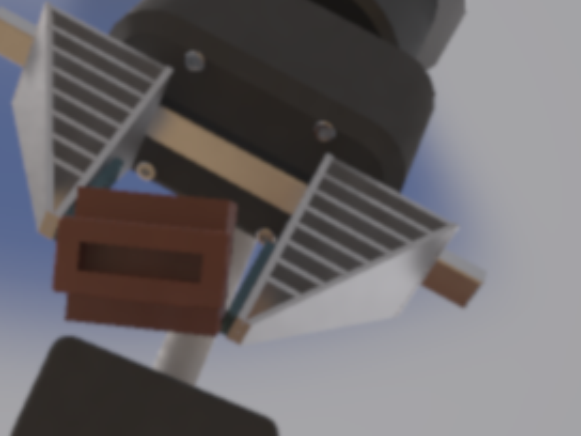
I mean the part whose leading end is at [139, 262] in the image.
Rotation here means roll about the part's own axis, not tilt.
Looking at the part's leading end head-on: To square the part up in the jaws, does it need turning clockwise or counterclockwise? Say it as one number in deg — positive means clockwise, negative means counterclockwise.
23
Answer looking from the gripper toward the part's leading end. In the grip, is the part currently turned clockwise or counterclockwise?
Clockwise
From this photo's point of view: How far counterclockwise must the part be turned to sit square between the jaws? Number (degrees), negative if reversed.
-23
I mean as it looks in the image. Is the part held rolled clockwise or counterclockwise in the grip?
Counterclockwise
